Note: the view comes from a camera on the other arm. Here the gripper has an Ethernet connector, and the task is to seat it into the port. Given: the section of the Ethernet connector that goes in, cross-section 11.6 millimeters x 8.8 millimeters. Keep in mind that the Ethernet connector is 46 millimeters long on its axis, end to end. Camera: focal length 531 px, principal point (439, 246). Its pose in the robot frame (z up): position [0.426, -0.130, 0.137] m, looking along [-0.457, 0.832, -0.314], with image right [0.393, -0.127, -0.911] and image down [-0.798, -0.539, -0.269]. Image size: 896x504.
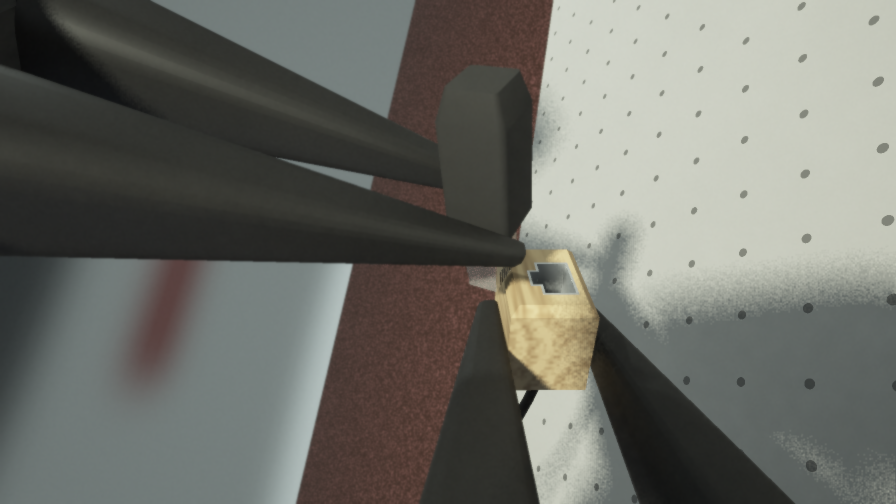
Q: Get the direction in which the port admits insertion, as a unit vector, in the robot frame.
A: [-0.92, -0.03, -0.39]
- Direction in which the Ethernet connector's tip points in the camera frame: [0.11, 0.77, 0.63]
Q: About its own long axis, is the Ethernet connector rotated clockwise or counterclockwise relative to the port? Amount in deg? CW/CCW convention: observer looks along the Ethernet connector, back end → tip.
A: Clockwise, 29°
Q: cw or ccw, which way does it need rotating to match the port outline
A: ccw
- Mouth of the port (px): (555, 278)
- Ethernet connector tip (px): (493, 272)
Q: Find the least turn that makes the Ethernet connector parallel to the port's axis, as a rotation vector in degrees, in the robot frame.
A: [-3, 7, 7]
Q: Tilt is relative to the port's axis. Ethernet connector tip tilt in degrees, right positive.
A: 5
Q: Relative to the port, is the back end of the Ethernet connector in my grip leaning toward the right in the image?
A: No
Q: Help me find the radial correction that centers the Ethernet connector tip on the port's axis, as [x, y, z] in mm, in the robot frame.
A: [5.5, -2.2, -12.9]
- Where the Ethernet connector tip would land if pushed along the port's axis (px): (493, 276)
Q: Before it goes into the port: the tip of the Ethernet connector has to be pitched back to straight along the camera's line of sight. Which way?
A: Toward the lens
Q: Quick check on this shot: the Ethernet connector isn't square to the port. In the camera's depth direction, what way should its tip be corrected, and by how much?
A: Toward the camera, 9°
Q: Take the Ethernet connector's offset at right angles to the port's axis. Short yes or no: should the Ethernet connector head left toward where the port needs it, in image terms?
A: No
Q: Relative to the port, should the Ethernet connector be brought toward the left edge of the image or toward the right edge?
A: It should be brought toward the right edge.
